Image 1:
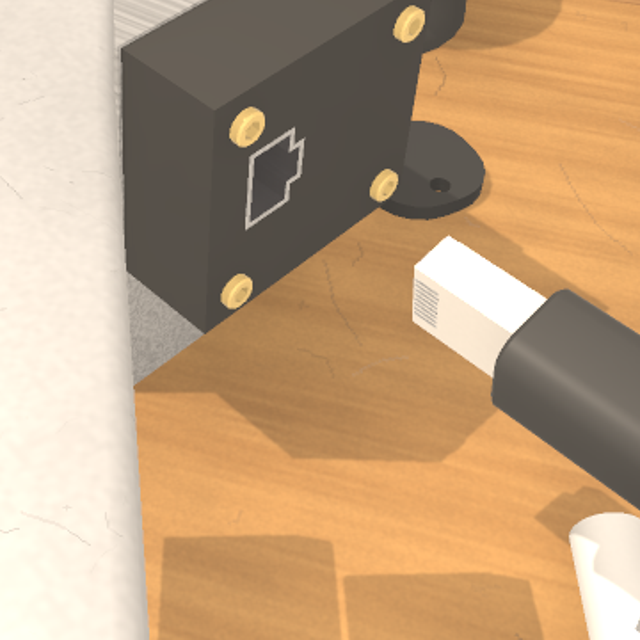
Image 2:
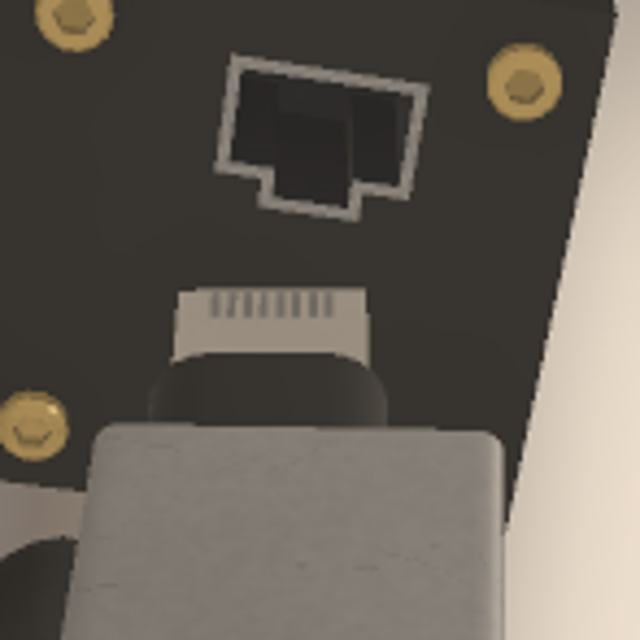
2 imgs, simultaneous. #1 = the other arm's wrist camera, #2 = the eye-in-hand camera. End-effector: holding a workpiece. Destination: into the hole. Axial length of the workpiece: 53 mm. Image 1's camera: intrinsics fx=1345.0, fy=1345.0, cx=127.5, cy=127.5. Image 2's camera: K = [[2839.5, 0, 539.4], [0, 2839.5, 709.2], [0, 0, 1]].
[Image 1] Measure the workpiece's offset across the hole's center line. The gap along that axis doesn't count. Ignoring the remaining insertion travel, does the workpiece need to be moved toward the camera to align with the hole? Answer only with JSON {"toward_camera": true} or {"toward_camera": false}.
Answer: {"toward_camera": true}
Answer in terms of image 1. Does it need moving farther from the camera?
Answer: No.
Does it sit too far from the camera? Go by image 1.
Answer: Yes.
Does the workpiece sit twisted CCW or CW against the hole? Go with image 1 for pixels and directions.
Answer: It sits twisted 9.3° CCW.
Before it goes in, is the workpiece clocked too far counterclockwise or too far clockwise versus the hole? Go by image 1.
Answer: counterclockwise
